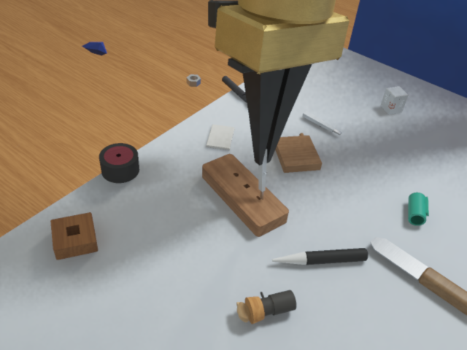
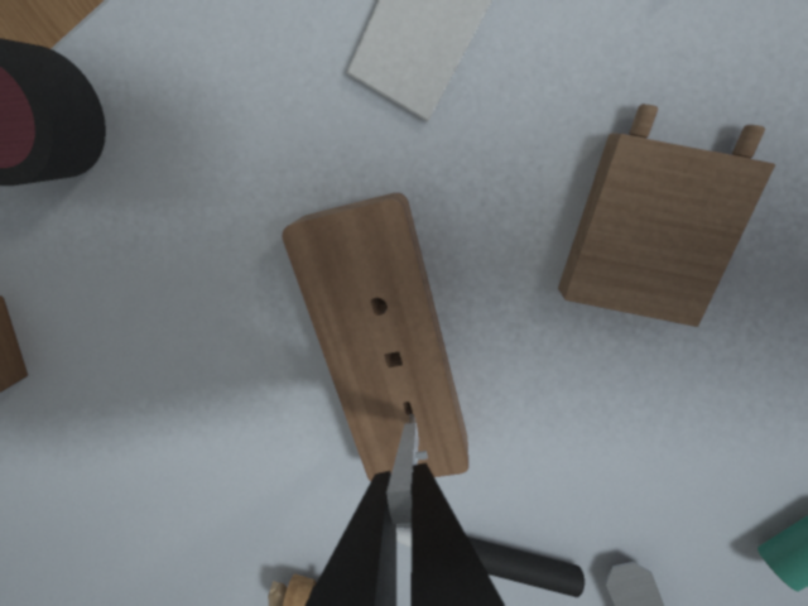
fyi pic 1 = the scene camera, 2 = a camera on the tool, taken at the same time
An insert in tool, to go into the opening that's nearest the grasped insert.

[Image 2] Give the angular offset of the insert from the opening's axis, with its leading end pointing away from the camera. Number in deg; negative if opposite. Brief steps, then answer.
If it were straight, the insert would be seen about 37° from end-on
It's seen about 21° from end-on
Its tail end leans 37 - 21 = 16° toward the camera, so its leading end points away from the camera
Final answer: 16
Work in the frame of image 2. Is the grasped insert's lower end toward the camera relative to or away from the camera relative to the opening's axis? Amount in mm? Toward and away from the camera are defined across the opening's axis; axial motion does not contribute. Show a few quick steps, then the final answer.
Image 2: leading end at x=413, y=420, opening at x=408, y=408
Image 1: leading end at x=261, y=198, opening at x=258, y=197
Let g be the gap along the axis, d the offset away from image 2's camera, and s the offset to the right in image 2
s ≈ 2.3 mm
In image 2 it looks 3.7 mm out along the axis: 0.58 g + 0.82 d - 0.01 s = 3.7
In image 1 it looks -0.2 mm out along the axis: 0.7 g - 0.66 d + 0.27 s = -0.2
Solving: g = 1.9 mm, d = 3.2 mm
Final answer: Away, 3.2 mm
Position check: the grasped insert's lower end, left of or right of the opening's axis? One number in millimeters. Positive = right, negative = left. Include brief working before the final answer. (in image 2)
Leading end at x=413, y=420, opening at x=408, y=408
Gap along the axis ≈ 1.8 mm
Pushed straight in, it lands at x=413, y=417
Its miss has a component of 6.7 px right
Scale that way ≈ 2.95 px/mm
Offset = 6.7 / 2.95 = 2.3 mm
Final answer: 2.3
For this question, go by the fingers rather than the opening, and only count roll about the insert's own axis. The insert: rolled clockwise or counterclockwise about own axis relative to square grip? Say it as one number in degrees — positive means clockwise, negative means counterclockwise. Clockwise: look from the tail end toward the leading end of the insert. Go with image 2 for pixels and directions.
6
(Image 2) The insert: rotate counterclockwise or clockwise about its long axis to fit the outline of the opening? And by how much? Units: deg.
Counterclockwise, 5 deg
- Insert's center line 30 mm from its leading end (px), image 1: x=262, y=170
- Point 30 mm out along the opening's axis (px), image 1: x=261, y=175
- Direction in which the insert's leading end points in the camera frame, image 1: [0.01, 0.88, 0.47]
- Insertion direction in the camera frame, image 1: [-0.06, 0.73, 0.68]
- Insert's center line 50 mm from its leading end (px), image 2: x=401, y=499
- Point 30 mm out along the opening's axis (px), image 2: x=398, y=471
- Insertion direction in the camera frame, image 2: [0.10, -0.37, 0.92]
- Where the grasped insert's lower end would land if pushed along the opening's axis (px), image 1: x=261, y=199
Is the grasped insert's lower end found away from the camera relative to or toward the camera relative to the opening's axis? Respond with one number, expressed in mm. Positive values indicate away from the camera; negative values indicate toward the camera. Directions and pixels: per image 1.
-2.1
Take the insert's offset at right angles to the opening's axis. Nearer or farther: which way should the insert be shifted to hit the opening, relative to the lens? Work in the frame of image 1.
Farther
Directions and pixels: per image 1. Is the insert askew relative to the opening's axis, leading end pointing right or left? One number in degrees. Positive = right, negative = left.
6
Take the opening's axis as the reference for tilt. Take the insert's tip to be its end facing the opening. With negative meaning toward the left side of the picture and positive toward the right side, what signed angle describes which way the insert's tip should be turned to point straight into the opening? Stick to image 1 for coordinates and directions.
-6°
